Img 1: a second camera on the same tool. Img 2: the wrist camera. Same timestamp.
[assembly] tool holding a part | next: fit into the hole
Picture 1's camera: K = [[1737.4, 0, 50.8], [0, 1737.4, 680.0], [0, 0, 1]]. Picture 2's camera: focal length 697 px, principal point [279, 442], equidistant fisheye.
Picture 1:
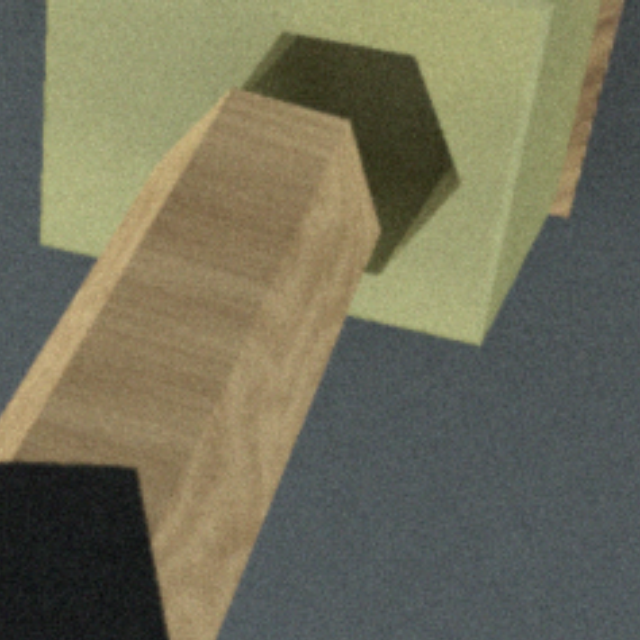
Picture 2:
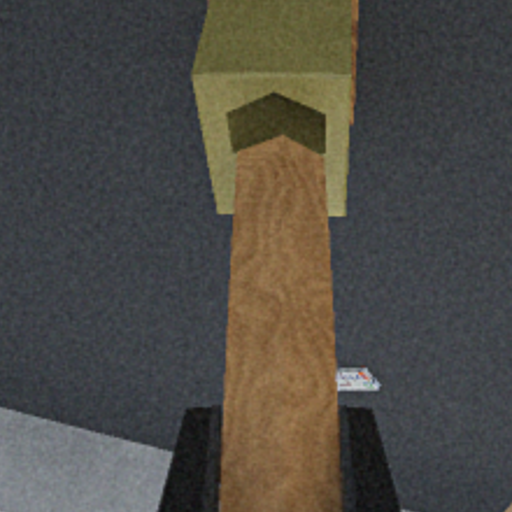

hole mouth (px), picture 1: [332, 157]
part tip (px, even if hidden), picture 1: [269, 192]
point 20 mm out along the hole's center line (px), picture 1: [282, 220]
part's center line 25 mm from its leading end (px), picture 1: [216, 296]
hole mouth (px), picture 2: [276, 133]
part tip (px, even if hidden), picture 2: [278, 169]
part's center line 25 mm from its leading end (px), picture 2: [278, 230]
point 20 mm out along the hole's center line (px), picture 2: [271, 181]
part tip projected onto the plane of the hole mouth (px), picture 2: [281, 143]
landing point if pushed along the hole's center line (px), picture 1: [297, 158]
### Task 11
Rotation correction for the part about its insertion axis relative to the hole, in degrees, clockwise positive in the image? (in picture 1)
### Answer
-7
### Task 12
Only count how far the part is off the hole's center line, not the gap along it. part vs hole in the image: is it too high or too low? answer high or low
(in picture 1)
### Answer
low
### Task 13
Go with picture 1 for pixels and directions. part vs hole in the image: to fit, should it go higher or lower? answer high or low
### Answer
high
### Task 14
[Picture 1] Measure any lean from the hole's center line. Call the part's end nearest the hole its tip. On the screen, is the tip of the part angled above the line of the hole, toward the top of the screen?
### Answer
Yes
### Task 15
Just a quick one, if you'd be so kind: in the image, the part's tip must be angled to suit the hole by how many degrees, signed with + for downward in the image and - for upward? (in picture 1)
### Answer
+4°
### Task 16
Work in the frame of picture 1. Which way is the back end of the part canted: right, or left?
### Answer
It's canted right.
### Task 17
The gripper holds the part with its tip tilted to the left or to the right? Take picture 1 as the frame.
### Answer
The tip is tilted to the left.
